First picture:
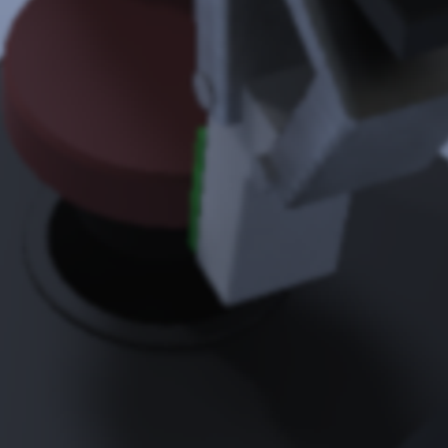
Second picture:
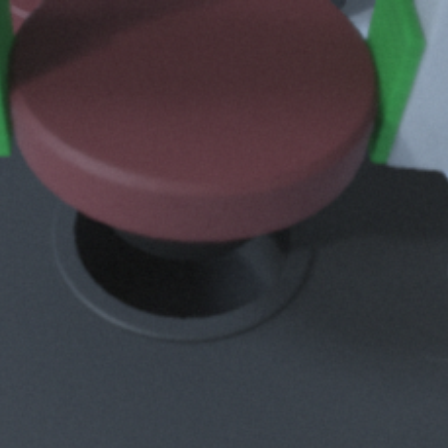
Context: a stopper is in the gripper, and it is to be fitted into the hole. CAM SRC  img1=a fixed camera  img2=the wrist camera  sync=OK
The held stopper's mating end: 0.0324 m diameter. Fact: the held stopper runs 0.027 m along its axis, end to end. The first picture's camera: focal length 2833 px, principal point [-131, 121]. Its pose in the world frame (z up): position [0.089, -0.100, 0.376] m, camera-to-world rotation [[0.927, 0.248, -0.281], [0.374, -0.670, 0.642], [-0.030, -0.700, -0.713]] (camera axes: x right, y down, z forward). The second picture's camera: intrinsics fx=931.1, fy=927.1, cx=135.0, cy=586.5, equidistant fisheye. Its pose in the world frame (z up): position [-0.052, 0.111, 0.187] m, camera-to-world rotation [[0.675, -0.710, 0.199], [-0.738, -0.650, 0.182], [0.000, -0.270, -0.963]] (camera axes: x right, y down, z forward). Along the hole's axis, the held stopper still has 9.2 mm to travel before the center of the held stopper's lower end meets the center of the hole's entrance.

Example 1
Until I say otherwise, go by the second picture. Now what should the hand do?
It's lined up and straight, so guide it straight in.

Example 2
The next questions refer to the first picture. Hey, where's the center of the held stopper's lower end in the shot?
[162, 194]

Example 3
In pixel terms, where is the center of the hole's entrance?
[160, 238]

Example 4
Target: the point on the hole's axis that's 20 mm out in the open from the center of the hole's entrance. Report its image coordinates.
[167, 141]

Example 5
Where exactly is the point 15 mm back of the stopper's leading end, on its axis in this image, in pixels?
[167, 120]

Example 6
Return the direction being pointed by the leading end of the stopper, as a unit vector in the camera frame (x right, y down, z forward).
[0.03, 0.70, 0.71]

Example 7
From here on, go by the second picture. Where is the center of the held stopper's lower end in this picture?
[185, 192]

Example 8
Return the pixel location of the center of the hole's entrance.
[182, 229]

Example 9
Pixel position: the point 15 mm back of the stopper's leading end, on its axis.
[190, 121]

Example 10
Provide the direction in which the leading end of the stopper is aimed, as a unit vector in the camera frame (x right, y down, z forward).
[0.00, 0.27, 0.96]

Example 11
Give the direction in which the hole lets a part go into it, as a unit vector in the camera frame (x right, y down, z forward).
[0.00, 0.27, 0.96]

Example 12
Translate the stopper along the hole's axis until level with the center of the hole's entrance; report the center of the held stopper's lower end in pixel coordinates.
[182, 230]

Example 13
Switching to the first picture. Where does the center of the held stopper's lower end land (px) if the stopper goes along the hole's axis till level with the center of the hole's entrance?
[159, 238]
